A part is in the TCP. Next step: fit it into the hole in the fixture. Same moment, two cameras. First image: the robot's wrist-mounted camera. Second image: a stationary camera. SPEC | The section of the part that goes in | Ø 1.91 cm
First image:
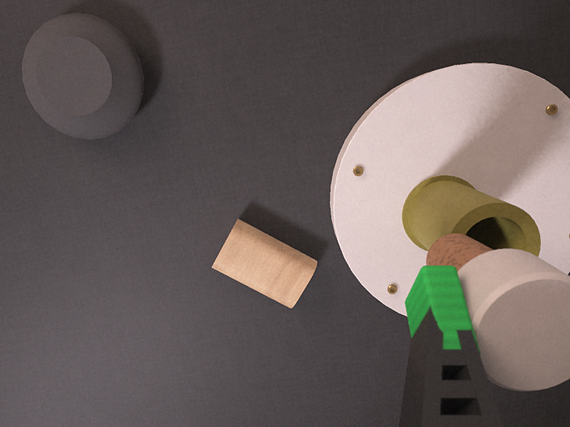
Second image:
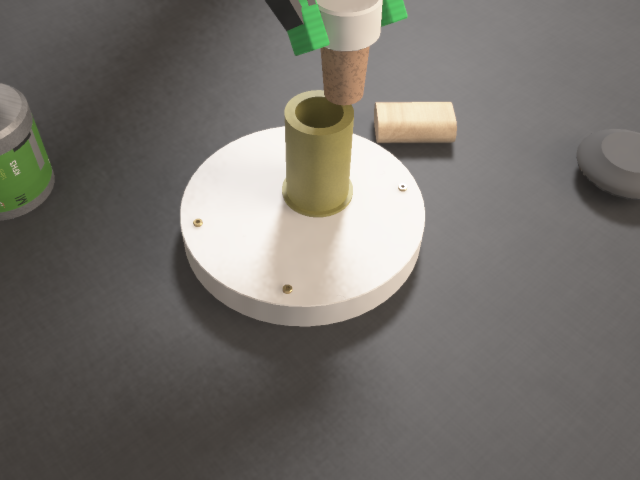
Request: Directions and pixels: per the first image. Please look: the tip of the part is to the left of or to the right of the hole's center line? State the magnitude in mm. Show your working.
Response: Tip at (453, 259), hole at (493, 248)
Gap along the axis ≈ 2.9 mm
Pushed straight in, it lands at (449, 256)
Its miss has a component of 43.1 px to the left
Scale that way ≈ 3.28 px/mm
Offset = 43.1 / 3.28 = 13.1 mm
Final answer: Left, 13.1 mm
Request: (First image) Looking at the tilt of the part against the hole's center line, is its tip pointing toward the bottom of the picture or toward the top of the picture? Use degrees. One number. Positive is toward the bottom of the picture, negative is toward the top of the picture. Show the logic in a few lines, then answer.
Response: Tip at (453, 259)
30 mm back along its center line: (502, 304)
If it were straight, that would be at (501, 301)
The difference has a component of 2.7 px toward the bottom of the picture
At about 4.02 px/mm, that's 2.7 / 4.02 = 0.7 mm
Its rear end leans asin(0.7 / 30) = 1° that way, so its tip points toward the top of the picture
Final answer: -1
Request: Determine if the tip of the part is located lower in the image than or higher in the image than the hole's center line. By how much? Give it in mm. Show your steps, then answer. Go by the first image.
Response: Tip at (453, 259), hole at (493, 248)
Gap along the axis ≈ 2.9 mm
Pushed straight in, it lands at (449, 256)
Its miss has a component of 8.1 px toward the bottom of the picture
Scale that way ≈ 3.13 px/mm
Offset = 8.1 / 3.13 = 2.6 mm
Final answer: Lower, 2.6 mm
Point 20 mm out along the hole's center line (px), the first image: (529, 271)
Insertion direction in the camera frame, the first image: [0.01, -0.22, 0.97]
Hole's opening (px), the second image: (319, 112)
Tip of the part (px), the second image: (343, 92)
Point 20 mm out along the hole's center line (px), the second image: (320, 71)
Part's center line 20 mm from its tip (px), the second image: (344, 51)
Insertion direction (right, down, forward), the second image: [-0.02, 0.65, 0.76]
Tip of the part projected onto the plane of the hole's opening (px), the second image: (343, 98)
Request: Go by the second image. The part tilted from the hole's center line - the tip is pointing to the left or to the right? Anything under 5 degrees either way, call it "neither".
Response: neither
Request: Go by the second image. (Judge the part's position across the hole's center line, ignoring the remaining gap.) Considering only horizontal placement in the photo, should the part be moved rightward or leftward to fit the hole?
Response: It should be moved leftward.
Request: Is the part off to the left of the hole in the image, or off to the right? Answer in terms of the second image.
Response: It's off to the right.
